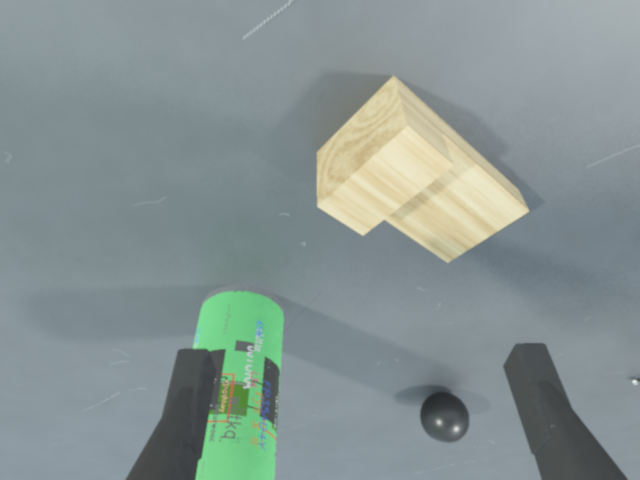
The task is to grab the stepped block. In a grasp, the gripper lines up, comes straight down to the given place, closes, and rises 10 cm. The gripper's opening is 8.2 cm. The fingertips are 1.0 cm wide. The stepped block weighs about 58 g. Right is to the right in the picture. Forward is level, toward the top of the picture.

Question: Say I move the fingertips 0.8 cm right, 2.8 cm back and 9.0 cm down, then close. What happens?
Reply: A finger catches its edge, and pushes it aside.
